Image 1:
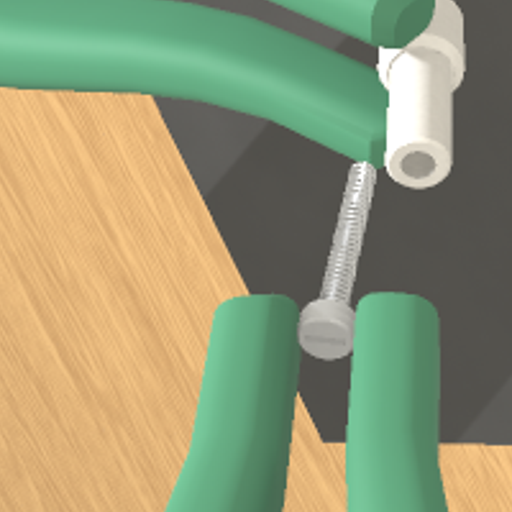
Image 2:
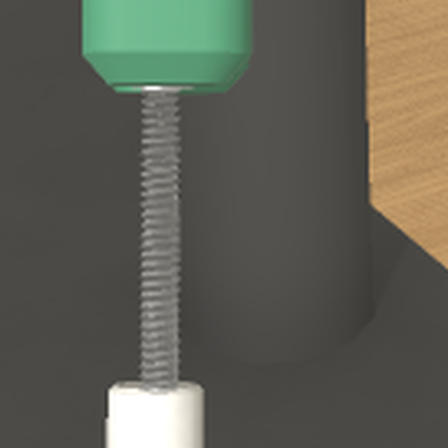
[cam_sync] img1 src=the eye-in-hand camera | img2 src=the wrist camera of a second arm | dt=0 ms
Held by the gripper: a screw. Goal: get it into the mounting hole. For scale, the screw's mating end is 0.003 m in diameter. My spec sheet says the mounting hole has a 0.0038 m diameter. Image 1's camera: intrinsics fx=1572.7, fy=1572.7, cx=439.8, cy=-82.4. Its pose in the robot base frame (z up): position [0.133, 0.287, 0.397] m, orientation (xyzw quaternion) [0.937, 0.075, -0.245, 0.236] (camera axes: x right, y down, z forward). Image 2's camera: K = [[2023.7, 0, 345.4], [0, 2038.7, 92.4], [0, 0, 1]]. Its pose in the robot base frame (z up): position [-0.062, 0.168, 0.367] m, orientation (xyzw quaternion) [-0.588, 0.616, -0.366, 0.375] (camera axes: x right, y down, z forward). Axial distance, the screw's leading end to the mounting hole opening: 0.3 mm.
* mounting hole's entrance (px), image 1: (418, 165)
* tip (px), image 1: (363, 171)
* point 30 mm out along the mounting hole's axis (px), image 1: (412, 376)
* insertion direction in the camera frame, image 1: [0.01, -0.51, 0.86]
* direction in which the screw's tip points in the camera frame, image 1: [0.11, -0.52, 0.85]
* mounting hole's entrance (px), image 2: (155, 385)
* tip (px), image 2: (159, 389)
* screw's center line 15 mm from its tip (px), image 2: (160, 183)
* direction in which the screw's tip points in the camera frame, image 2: [-0.01, 1.00, 0.06]
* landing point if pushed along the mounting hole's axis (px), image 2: (159, 393)
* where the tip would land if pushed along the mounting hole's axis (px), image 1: (363, 169)
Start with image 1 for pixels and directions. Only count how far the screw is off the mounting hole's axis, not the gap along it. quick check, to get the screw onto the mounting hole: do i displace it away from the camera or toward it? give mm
toward the camera, 1.0 mm
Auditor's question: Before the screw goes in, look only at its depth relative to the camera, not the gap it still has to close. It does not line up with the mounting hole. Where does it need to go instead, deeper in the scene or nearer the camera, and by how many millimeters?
Nearer the camera, 1.0 mm
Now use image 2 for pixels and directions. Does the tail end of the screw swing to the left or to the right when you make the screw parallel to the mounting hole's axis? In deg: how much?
0°
